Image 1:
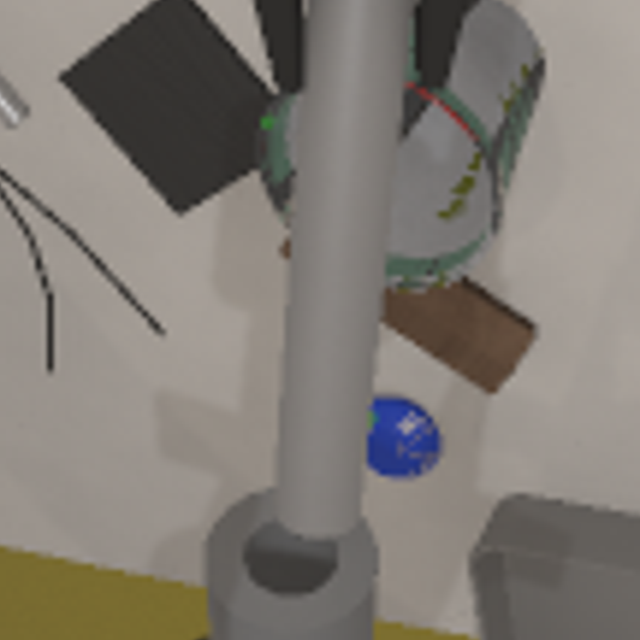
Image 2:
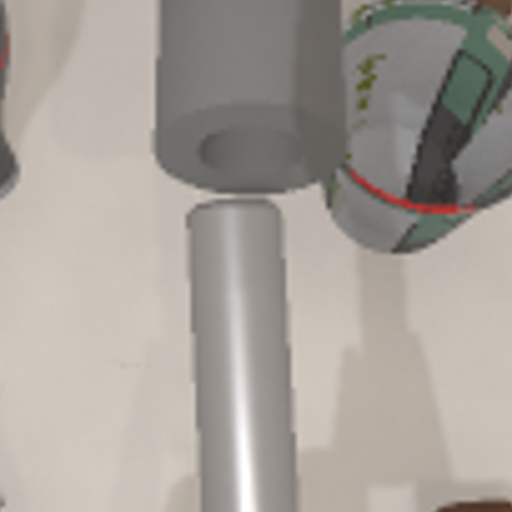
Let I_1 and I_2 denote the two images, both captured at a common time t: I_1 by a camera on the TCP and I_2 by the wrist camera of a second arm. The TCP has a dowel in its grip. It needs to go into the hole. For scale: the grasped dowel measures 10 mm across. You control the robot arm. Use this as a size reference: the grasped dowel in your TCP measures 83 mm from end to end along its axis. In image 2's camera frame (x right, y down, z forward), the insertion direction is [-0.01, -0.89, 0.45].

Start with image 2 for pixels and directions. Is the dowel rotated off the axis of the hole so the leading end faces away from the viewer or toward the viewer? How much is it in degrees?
16° toward

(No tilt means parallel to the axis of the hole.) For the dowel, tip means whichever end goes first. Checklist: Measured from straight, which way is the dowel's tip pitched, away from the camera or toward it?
The tip is pitched 16° toward the camera.

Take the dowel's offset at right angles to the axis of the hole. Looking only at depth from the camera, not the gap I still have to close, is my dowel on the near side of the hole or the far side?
It's on the far side.

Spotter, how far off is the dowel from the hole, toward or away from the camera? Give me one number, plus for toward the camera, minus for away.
-3.4 mm
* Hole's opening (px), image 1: [291, 556]
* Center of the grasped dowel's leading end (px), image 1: [316, 516]
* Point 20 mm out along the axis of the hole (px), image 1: [290, 452]
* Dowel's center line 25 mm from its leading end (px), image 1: [331, 332]
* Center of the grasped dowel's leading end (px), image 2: [233, 205]
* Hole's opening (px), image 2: [251, 151]
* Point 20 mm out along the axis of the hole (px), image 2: [252, 330]
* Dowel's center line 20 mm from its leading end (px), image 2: [243, 395]
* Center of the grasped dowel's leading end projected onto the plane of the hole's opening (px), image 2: [233, 167]
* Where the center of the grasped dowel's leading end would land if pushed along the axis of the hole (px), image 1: [316, 538]

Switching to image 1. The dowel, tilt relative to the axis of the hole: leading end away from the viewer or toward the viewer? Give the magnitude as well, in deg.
16° toward

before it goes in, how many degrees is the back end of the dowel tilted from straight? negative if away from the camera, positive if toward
-16°
